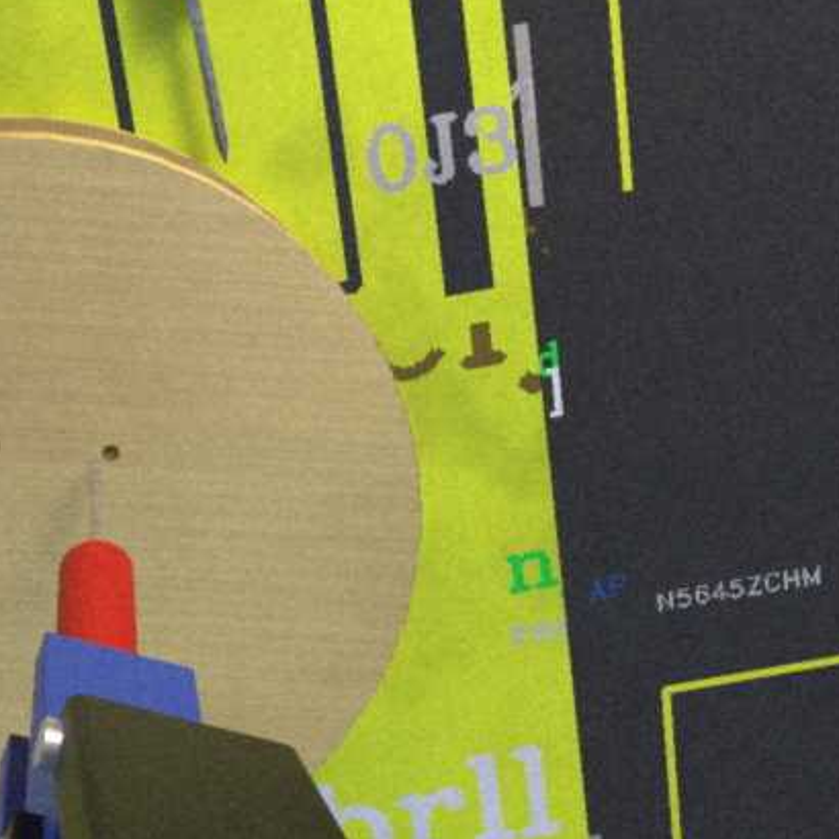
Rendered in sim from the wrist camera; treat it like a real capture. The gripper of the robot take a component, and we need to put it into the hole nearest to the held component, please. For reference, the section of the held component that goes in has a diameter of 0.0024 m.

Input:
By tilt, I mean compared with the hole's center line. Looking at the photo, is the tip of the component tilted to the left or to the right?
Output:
To the right.

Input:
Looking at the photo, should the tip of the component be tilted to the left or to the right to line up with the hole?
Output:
To the left.

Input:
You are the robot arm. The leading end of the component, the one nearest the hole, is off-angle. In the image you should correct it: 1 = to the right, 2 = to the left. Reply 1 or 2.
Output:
2

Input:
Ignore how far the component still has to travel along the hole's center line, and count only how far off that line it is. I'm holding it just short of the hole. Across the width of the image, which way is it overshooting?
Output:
To the left.

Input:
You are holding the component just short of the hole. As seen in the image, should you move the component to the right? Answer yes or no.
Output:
Yes

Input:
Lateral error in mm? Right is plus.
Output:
-2 mm

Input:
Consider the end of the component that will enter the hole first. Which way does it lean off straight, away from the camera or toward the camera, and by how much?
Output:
Toward the camera, 8°

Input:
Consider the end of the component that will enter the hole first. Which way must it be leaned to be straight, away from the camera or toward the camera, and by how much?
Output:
Away from the camera, 8°

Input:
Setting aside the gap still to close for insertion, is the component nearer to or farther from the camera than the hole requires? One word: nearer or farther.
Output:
nearer

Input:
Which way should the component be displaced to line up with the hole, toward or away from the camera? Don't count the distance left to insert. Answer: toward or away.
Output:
away
